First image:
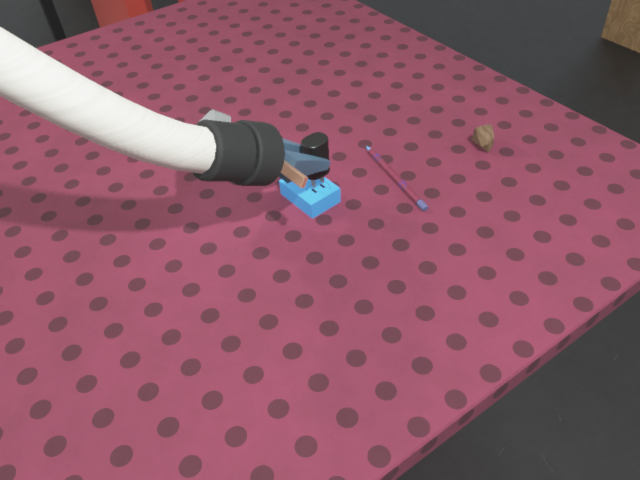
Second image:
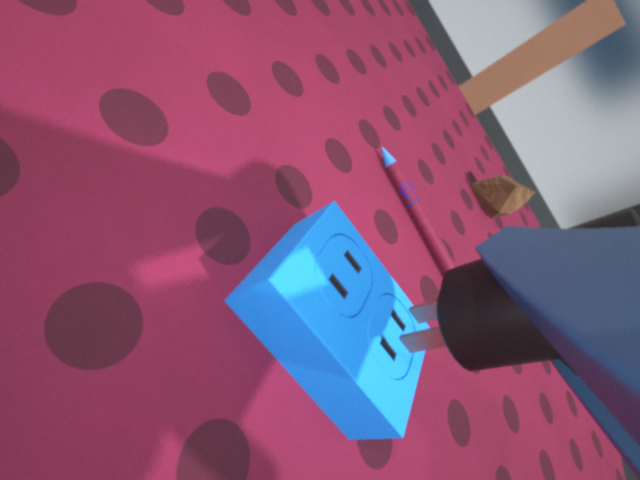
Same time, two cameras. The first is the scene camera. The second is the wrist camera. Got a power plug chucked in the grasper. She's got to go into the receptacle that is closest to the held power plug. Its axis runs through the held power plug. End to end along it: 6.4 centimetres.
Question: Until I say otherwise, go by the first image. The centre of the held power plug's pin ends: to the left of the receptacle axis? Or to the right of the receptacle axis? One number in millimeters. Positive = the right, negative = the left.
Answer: -0.3

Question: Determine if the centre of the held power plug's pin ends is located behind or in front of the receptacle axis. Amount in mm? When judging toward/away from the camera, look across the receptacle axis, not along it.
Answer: behind, 0.3 mm

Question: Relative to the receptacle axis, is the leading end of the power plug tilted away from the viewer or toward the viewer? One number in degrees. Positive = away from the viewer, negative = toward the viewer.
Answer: 0

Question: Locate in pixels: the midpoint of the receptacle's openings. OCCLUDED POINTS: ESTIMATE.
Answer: [318, 188]

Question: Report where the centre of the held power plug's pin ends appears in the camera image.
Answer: [317, 184]

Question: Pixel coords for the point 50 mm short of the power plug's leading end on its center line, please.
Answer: [315, 149]

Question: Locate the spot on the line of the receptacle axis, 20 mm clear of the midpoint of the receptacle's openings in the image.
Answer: [317, 175]

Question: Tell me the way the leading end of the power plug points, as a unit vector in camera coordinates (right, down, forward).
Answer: [0.05, 0.70, 0.71]

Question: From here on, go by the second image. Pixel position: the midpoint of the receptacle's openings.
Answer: [393, 334]

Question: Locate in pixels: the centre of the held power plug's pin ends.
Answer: [408, 329]

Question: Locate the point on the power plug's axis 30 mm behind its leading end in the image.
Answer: [503, 306]

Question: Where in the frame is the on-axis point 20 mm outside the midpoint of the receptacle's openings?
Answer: [448, 320]

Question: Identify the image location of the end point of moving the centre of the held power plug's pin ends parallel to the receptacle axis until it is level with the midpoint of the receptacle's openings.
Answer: [392, 333]

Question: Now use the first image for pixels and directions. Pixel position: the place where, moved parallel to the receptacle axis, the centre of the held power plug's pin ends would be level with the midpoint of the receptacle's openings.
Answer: [318, 188]
